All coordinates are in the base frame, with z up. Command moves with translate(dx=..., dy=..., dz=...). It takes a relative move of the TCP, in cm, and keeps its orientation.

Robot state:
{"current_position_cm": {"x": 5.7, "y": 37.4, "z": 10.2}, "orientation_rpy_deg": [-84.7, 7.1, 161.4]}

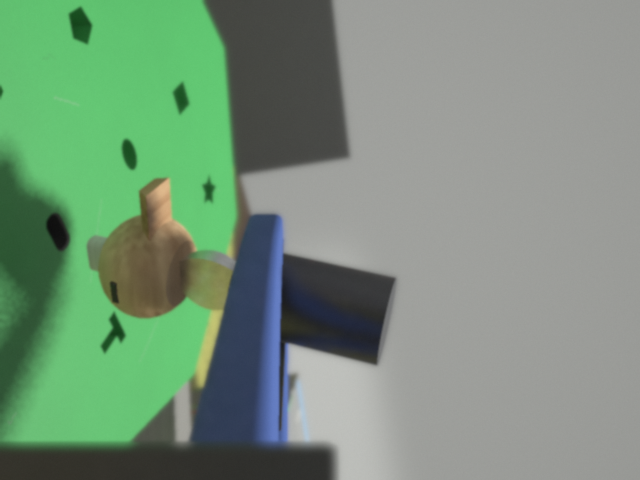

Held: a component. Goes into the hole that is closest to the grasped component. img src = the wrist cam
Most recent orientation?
[-84.7, 7.1, 161.4]

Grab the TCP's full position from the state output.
{"x": 5.7, "y": 37.4, "z": 10.2}
